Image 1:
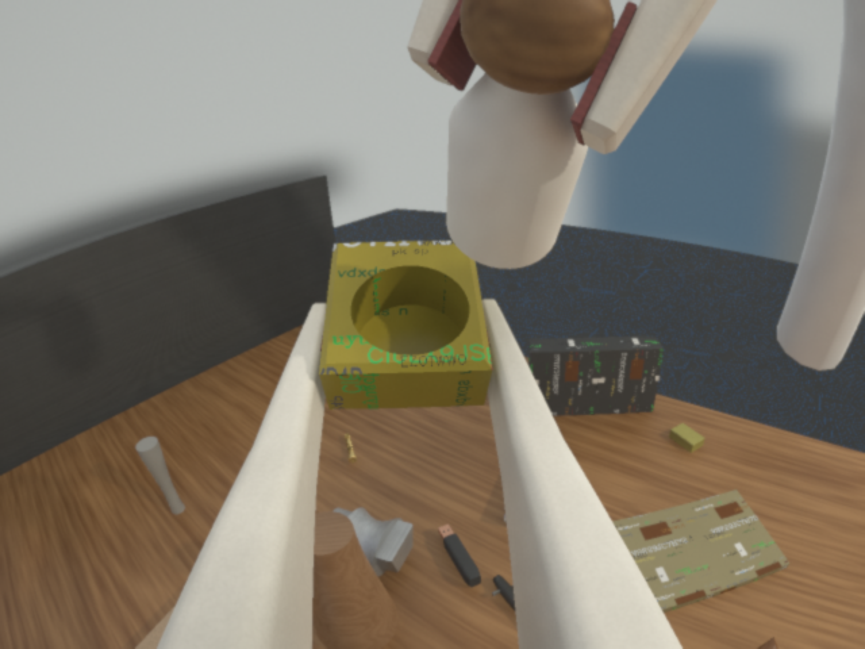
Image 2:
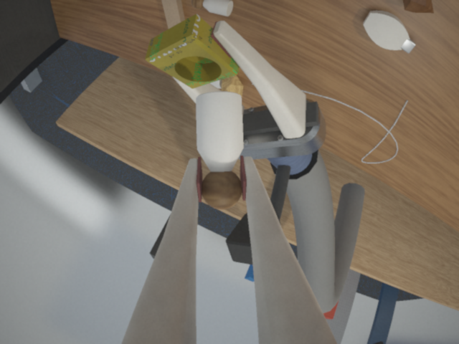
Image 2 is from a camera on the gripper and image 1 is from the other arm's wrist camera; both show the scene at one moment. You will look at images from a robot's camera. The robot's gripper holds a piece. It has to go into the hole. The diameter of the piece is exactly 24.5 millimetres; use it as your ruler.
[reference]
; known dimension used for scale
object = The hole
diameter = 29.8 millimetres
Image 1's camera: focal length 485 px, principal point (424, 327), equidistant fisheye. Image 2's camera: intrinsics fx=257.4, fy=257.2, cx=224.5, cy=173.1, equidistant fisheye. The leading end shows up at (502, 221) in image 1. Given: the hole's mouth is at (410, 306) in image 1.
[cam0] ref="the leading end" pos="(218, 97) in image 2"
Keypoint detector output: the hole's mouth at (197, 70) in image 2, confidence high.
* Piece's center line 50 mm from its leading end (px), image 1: (537, 18)
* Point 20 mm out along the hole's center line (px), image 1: (409, 246)
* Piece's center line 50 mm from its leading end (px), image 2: (221, 190)
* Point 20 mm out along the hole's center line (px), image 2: (193, 97)
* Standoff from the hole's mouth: 0.0255 m
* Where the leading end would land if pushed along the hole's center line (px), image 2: (222, 59)
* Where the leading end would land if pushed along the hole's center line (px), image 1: (489, 300)
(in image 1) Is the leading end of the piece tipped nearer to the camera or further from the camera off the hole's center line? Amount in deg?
Further, 15 degrees
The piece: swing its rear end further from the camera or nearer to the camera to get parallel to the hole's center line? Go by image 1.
Further
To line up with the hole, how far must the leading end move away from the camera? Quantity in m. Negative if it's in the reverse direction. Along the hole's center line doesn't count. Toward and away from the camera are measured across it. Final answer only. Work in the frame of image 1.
-0.0044
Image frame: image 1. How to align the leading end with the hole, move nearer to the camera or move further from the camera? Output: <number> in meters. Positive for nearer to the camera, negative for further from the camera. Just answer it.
0.0044
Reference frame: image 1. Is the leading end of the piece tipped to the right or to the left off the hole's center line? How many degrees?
Right, 1 degree
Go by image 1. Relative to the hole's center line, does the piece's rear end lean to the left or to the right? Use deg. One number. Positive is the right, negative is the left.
-1
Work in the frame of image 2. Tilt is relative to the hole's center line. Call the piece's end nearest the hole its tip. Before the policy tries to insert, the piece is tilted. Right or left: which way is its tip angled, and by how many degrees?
Left, 8 degrees
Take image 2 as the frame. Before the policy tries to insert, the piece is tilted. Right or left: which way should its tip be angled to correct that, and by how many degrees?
Right, 8 degrees
